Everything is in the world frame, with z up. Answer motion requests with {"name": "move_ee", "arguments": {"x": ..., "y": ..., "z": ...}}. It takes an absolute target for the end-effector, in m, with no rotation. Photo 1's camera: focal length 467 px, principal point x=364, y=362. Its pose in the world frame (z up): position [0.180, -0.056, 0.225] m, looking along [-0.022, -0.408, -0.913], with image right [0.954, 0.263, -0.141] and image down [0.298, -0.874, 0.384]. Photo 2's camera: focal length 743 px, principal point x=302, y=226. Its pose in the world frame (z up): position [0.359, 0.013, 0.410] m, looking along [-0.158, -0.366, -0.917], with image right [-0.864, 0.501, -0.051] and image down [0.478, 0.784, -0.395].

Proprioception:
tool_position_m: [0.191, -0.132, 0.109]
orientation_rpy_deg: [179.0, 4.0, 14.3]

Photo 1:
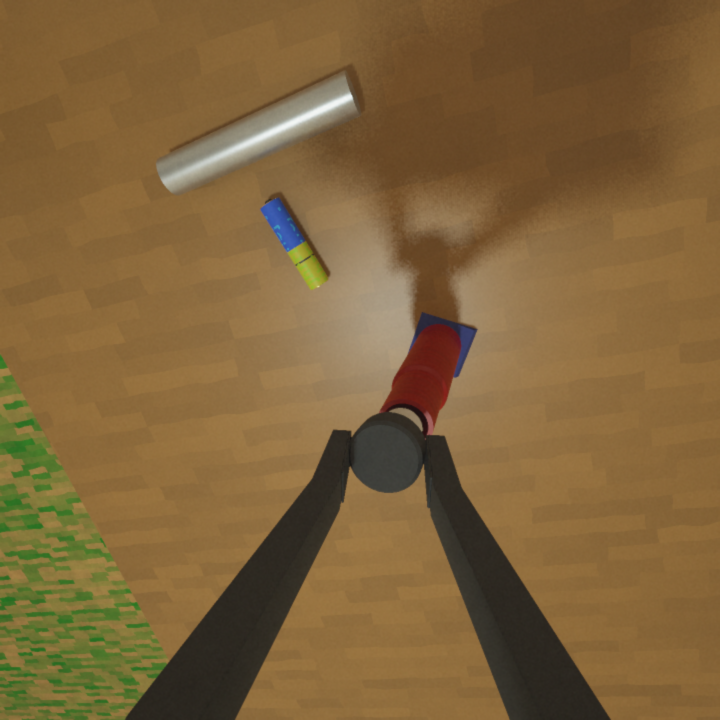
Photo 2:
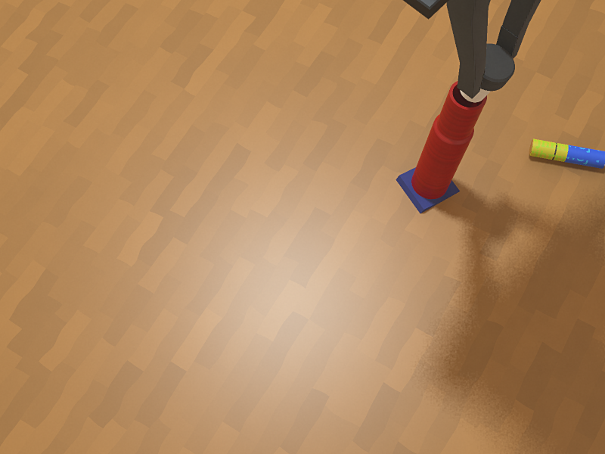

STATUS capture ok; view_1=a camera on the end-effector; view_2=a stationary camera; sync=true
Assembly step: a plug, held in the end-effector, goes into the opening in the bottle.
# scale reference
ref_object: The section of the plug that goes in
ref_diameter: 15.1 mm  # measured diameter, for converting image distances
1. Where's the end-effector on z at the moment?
0.109 m
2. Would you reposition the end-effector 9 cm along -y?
{"name": "move_ee", "arguments": {"x": 0.191, "y": -0.222, "z": 0.109}}
